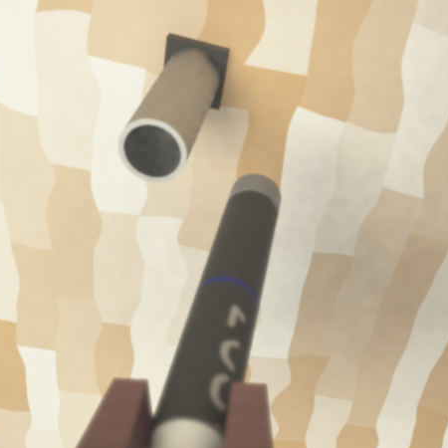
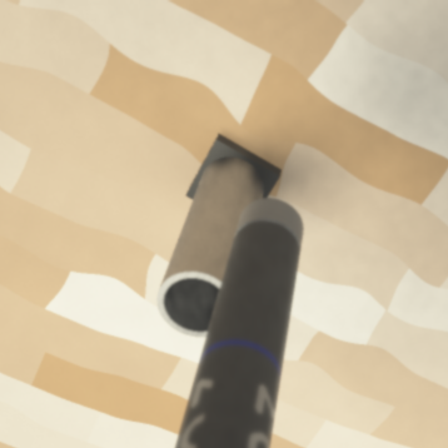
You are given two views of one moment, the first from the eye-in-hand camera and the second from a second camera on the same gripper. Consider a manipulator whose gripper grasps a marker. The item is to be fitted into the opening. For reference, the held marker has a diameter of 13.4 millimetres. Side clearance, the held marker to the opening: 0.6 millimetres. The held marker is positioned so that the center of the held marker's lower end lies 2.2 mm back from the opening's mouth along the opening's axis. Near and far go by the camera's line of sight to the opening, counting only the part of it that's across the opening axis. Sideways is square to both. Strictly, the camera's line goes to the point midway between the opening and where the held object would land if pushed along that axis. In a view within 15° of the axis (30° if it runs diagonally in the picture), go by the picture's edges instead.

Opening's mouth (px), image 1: [152, 151]
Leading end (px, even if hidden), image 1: [256, 194]
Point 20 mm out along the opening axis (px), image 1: [133, 187]
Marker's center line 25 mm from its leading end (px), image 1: [243, 244]
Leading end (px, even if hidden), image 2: [272, 224]
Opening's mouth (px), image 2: [196, 305]
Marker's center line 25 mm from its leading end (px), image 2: [257, 291]
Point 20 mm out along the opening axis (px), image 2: [180, 358]
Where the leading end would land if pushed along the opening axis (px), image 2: [272, 220]
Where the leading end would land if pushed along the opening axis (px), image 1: [257, 191]

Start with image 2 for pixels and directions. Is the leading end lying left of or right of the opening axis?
Right

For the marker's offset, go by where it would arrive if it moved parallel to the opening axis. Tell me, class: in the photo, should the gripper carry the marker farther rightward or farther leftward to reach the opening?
It should carry it farther leftward.

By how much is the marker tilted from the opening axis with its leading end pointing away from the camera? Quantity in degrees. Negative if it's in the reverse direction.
-2

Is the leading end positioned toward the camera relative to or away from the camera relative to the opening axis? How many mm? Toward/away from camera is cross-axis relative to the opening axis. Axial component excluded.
26.3 mm toward
